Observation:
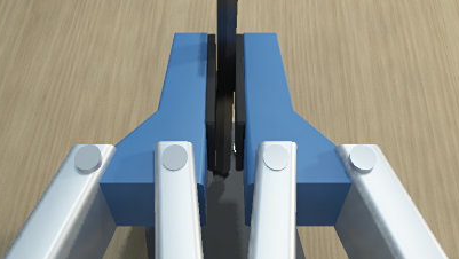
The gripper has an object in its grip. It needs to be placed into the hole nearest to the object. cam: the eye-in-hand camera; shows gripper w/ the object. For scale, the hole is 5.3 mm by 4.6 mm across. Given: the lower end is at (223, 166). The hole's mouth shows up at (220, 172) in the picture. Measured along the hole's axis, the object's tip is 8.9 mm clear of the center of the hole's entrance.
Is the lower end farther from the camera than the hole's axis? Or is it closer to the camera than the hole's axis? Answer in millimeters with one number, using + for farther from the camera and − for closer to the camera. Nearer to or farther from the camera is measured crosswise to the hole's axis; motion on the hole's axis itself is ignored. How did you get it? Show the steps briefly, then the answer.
Lower end at (223, 166), hole at (220, 172)
Gap along the axis ≈ 8.9 mm
Pushed straight in, it lands at (220, 176)
Its miss has a component of 3.8 px closer to the camera
Scale that way ≈ 3.41 px/mm
Offset = 3.8 / 3.41 = 1.1 mm
Answer: -1.1
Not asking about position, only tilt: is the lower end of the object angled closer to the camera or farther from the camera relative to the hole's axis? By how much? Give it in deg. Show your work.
If it were straight, the object would be seen about 18° from end-on
It's seen about 24° from end-on
Its top leans 24 - 18 = 6° farther from the camera, so its lower end points closer to the camera
Answer: Closer, 6 degrees
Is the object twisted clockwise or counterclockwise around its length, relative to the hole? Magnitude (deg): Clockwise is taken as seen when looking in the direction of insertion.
Clockwise, 13 degrees
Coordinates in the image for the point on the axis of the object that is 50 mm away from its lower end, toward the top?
(225, 66)
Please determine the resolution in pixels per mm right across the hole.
3.3
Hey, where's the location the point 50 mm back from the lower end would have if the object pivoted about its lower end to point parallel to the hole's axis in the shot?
(241, 89)
